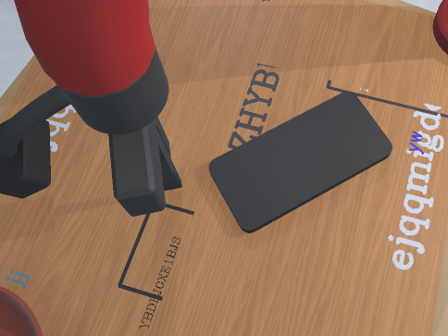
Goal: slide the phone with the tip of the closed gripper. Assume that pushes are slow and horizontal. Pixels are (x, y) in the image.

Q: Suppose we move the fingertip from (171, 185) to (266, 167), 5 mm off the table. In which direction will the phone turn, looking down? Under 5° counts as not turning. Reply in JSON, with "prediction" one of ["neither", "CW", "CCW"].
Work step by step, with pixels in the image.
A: In the image, it goes mostly right.
The center of mass is at (300, 158).
The push's line passes through the center of mass.
Pushing right, through the center of mass, slides it with almost no turn.
Answer: {"prediction": "neither"}
